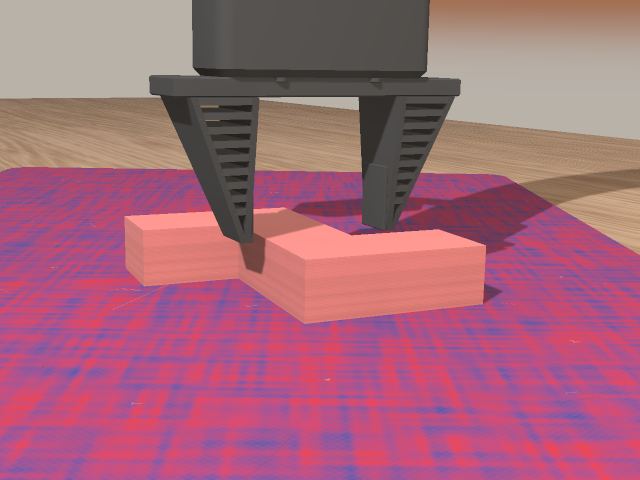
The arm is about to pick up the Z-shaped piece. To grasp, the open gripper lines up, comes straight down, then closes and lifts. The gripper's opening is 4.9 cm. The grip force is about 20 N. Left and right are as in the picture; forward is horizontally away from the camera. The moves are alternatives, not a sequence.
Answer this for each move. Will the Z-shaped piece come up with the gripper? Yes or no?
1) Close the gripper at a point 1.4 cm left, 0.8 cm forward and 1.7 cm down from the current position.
Yes
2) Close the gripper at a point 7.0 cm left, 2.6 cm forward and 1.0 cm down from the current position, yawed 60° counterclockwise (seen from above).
No
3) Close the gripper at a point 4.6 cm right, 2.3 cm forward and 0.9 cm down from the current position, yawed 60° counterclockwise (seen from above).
No
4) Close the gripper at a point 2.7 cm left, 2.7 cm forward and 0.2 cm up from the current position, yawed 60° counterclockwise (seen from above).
No
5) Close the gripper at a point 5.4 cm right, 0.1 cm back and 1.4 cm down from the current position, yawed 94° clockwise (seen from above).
Yes
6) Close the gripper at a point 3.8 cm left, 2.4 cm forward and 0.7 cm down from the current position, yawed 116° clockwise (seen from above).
Yes
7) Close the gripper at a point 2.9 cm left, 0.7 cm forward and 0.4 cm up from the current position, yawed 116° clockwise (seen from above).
No
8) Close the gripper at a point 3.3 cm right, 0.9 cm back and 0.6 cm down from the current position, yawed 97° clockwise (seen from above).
Yes
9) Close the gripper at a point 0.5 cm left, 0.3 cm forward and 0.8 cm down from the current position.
Yes
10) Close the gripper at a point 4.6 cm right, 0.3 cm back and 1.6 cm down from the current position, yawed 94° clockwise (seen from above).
Yes
